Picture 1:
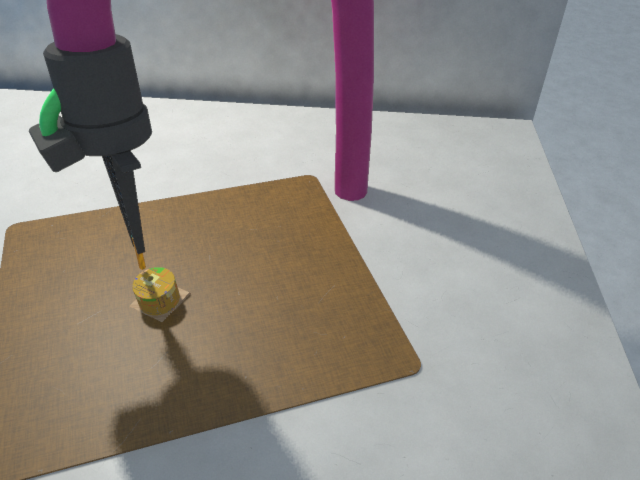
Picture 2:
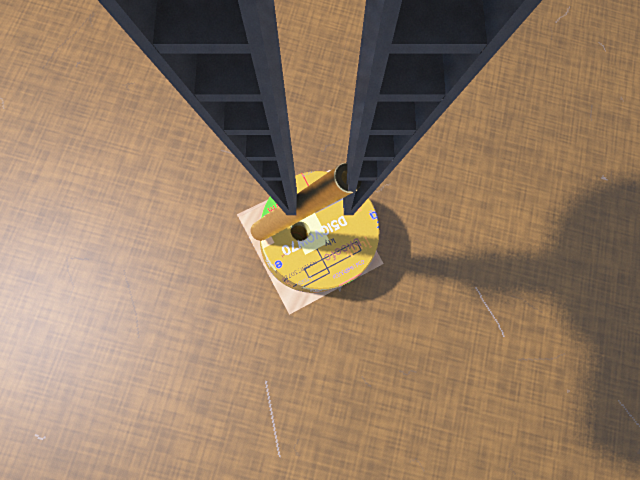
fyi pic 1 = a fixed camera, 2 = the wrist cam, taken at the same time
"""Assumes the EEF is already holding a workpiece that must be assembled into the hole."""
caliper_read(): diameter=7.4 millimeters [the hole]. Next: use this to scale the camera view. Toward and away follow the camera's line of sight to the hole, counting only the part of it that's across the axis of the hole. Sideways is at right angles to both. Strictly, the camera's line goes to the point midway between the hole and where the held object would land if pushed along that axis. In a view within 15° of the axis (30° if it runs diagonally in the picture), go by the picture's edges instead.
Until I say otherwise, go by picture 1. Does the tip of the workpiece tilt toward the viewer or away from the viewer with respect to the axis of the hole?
Away
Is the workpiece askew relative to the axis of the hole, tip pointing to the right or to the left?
Left
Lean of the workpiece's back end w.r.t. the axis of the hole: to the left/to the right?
Right
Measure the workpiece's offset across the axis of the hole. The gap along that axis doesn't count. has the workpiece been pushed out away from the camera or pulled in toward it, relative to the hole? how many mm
pushed out away from the camera, 15 mm
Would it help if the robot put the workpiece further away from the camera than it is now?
No
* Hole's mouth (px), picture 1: [150, 278]
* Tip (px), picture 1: [142, 266]
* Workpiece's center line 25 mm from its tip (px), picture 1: [139, 255]
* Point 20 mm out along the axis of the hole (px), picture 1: [145, 266]
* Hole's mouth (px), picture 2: [300, 230]
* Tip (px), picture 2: [260, 231]
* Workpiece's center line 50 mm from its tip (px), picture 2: [318, 195]
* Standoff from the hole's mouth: 6 mm
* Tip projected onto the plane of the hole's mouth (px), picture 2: [260, 233]
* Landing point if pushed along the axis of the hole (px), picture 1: [143, 270]
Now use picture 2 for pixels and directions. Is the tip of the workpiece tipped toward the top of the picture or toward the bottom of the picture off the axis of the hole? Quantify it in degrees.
Down, 1.1°
